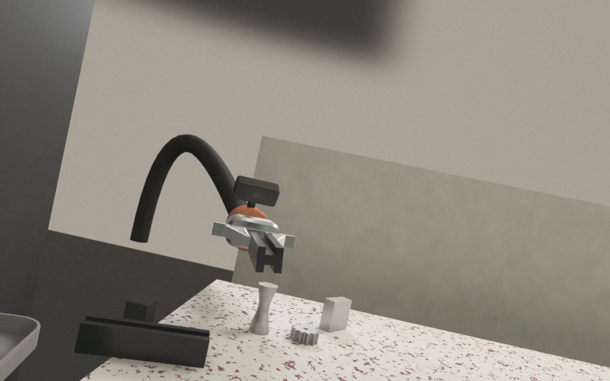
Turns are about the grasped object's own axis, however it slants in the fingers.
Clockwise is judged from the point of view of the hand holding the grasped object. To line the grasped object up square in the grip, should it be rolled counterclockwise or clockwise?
counterclockwise
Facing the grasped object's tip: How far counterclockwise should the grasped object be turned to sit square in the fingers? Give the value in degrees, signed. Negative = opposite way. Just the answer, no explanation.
-6
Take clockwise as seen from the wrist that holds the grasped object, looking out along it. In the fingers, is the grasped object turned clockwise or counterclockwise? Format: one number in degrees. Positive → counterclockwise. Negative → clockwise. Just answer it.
-6
